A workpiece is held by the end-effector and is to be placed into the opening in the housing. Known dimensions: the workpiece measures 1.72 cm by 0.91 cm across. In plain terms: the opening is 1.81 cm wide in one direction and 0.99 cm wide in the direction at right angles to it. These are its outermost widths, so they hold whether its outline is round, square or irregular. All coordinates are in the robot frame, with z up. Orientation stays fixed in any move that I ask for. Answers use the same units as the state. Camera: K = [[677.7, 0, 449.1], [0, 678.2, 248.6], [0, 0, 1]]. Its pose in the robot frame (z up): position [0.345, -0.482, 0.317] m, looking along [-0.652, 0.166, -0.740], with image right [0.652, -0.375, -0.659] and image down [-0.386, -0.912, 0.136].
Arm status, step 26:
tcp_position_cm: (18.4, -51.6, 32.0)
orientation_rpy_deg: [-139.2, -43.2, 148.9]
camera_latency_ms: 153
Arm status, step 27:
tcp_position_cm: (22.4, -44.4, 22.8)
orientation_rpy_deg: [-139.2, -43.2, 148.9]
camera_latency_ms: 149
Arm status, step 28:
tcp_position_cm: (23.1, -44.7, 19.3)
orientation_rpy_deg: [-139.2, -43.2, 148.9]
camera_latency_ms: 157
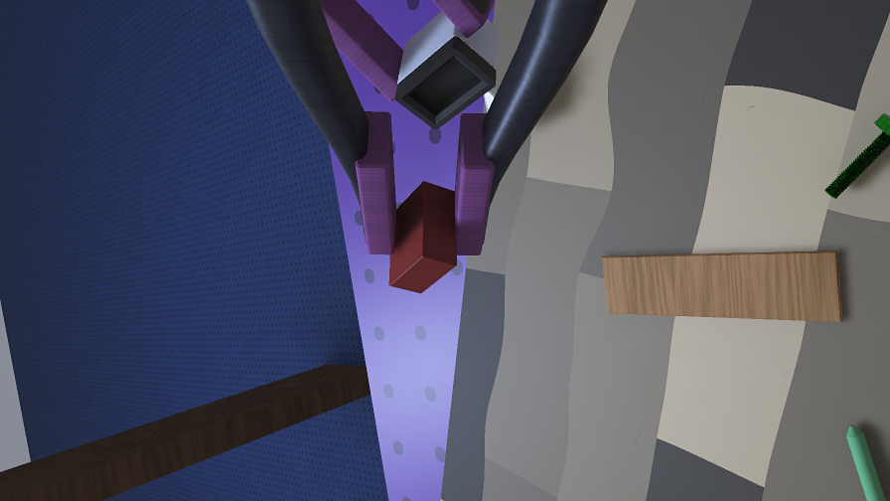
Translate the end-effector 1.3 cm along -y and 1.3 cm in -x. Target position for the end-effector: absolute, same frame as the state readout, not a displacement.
(21.8, -46.0, 19.3)
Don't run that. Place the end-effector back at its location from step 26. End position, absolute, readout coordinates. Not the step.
(18.4, -51.6, 32.0)
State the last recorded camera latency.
157 ms
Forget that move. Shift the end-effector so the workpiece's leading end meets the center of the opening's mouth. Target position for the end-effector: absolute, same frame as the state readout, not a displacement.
(24.1, -42.0, 17.9)
